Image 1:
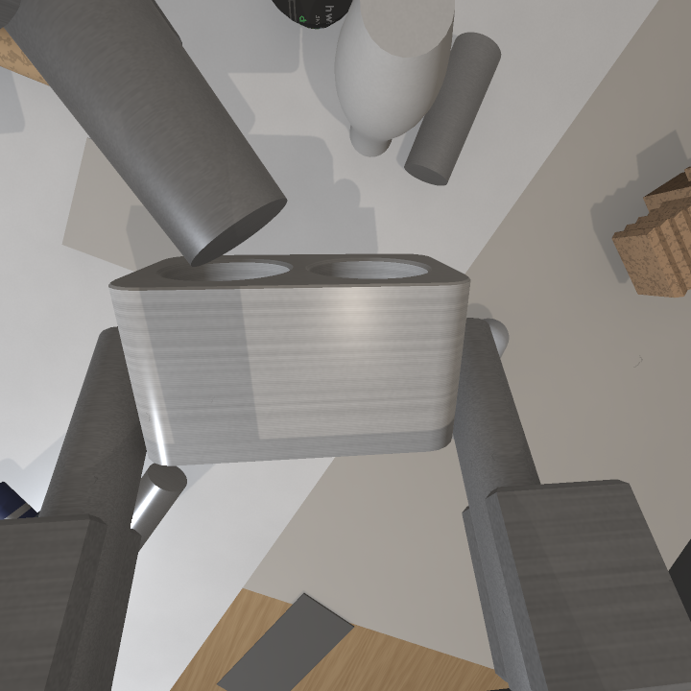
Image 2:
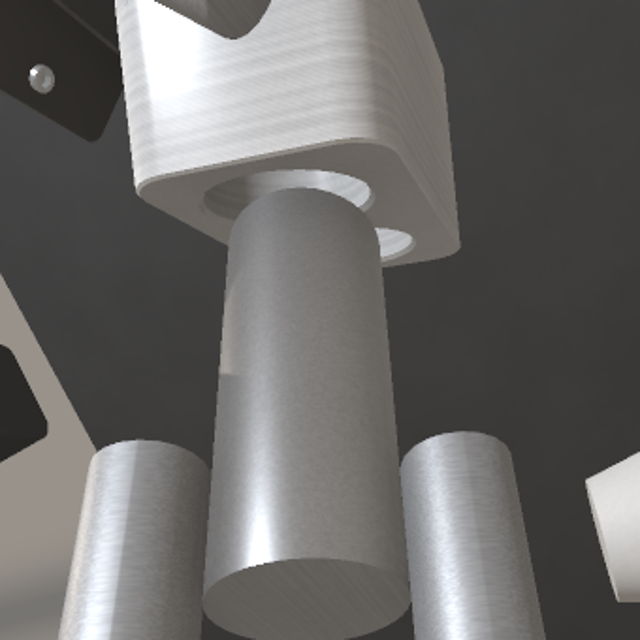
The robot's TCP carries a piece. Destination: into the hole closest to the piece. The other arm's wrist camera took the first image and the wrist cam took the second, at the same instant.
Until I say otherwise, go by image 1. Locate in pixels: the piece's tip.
(240, 233)
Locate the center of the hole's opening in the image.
(227, 268)
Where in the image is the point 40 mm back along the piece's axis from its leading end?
(83, 19)
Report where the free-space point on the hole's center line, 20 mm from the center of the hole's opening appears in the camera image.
(214, 149)
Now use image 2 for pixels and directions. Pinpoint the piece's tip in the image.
(305, 252)
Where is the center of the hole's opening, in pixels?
(288, 203)
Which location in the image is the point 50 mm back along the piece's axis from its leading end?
(308, 563)
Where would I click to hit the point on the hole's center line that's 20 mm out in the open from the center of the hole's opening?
(303, 346)
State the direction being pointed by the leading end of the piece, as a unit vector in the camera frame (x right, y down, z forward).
[-0.08, -0.84, 0.54]
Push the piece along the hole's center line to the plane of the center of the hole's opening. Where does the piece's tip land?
(301, 208)
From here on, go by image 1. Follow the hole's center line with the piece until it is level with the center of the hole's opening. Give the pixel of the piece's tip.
(243, 267)
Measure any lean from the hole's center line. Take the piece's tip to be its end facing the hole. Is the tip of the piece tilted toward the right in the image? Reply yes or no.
yes
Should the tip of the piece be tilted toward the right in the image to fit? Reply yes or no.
no
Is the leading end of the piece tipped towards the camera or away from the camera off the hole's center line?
Towards
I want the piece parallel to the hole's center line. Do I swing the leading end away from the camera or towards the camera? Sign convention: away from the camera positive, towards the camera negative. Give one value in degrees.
16
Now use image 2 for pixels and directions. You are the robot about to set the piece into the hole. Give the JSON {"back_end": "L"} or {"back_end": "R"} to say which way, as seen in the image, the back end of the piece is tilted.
{"back_end": "L"}
